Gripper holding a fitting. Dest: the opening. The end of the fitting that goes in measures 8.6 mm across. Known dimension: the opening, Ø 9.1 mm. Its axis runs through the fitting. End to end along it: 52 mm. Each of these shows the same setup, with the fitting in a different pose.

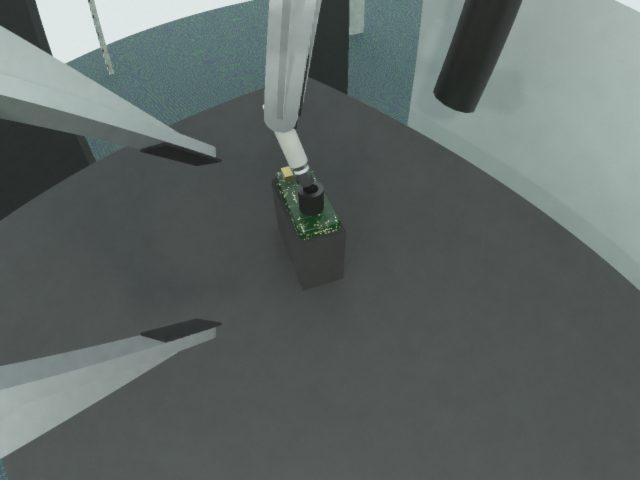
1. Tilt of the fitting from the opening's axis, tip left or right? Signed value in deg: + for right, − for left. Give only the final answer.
18
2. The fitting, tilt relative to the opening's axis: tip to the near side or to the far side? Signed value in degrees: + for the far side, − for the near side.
-9
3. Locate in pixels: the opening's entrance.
(310, 188)
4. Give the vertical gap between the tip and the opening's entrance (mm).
4

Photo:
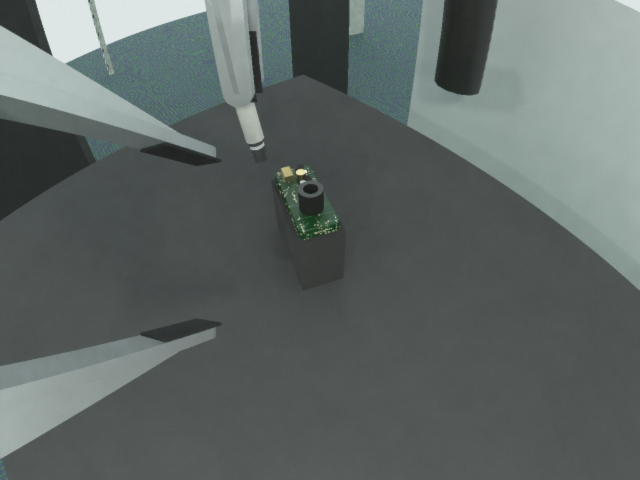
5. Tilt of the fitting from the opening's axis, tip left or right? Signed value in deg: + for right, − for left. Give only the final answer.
8
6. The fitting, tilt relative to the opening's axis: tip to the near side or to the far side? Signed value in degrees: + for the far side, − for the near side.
-4
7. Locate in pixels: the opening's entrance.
(310, 188)
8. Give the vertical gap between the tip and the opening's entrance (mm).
11

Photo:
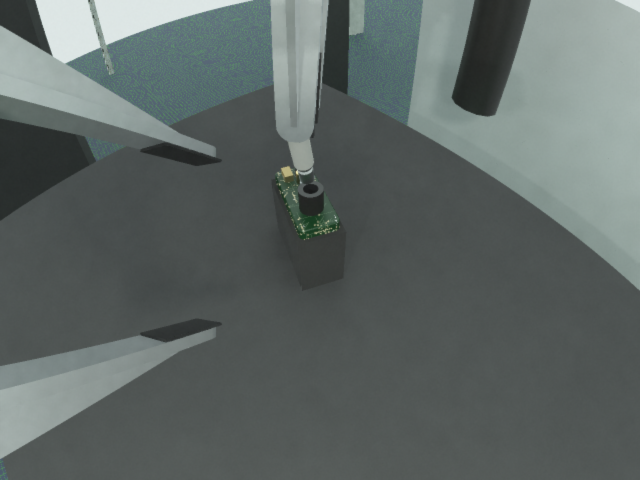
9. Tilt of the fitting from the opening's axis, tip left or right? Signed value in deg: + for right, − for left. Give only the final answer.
6
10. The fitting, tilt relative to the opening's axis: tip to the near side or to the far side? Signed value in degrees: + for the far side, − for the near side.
14
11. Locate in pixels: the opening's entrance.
(310, 188)
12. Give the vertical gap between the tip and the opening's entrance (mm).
9

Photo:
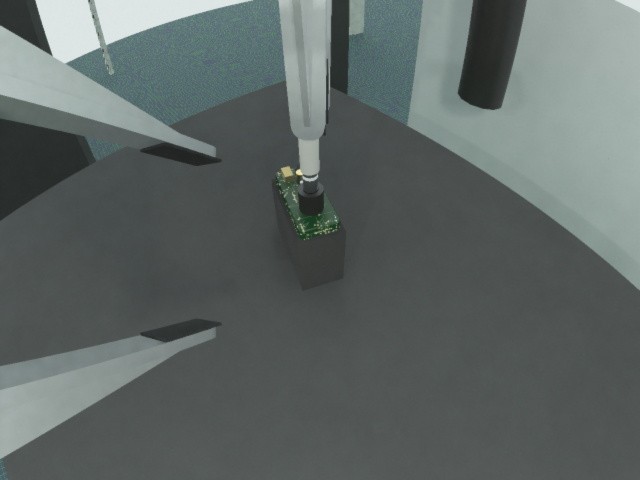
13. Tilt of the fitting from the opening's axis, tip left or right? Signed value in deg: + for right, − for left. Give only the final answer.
0
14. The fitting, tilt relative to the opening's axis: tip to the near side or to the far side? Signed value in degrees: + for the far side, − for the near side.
0
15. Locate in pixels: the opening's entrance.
(310, 188)
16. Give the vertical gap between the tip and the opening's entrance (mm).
0

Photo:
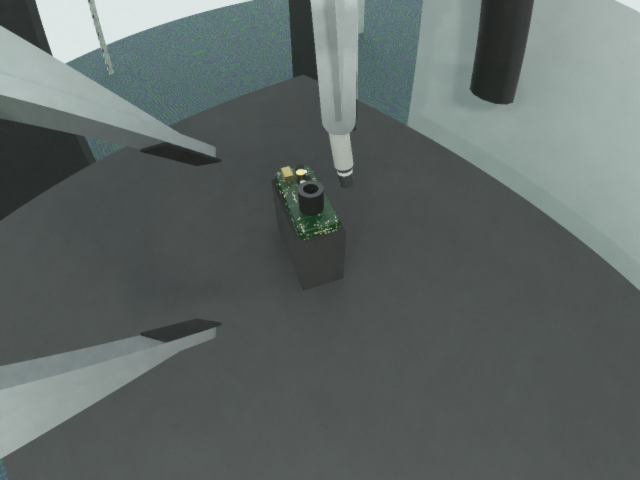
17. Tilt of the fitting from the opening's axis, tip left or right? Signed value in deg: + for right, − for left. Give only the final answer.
9
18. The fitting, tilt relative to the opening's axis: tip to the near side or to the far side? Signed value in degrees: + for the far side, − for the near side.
-1
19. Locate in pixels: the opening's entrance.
(310, 188)
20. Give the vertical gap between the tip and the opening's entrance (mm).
1
